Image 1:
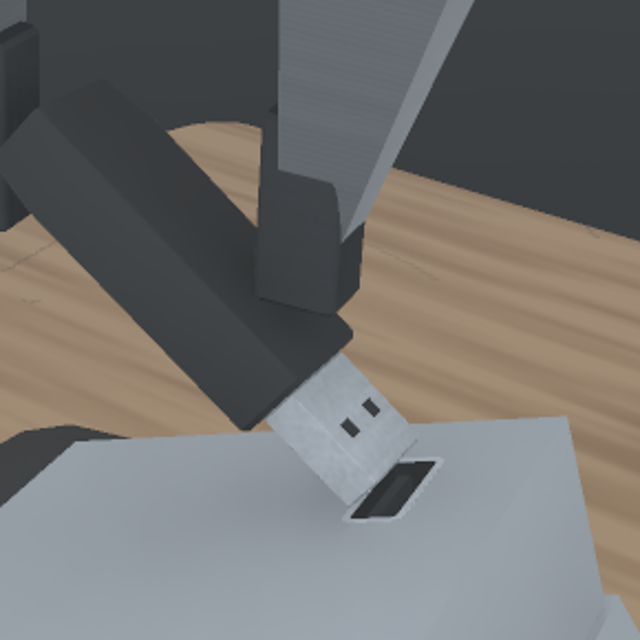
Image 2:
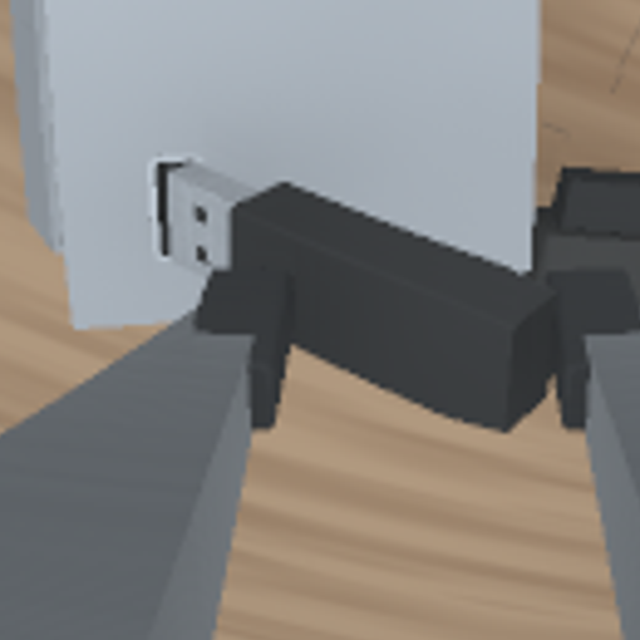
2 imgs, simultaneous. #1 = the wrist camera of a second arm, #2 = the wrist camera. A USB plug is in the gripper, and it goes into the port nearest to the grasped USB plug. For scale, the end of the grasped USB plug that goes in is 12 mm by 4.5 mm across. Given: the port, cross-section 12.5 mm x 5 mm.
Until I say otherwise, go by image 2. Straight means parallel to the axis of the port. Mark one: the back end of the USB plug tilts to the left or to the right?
right
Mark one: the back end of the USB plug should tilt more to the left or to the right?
left
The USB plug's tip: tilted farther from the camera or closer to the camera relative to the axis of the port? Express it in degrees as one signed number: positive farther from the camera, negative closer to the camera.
-12
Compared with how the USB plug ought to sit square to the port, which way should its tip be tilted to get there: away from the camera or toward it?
Away from the camera
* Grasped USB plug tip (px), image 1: [386, 471]
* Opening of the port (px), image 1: [394, 489]
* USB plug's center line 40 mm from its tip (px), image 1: [99, 170]
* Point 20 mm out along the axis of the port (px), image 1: [348, 306]
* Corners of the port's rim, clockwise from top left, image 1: [393, 462], [438, 460], [395, 517], [348, 519]
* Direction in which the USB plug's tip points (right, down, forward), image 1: [0.66, 0.73, 0.18]
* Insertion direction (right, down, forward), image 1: [0.14, 0.89, 0.43]
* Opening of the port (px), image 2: [178, 209]
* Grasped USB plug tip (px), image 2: [181, 211]
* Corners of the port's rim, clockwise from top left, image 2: [154, 163], [197, 160], [202, 252], [161, 256]
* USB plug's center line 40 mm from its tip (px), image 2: [471, 340]
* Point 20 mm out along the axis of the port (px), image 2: [207, 290]
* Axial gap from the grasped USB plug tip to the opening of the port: 2.4 mm
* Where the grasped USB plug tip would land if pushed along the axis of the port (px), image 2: [178, 202]
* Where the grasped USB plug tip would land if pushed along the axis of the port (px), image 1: [391, 493]
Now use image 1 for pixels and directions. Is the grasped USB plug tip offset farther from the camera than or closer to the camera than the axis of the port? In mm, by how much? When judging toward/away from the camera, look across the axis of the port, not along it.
Closer, 0.8 mm
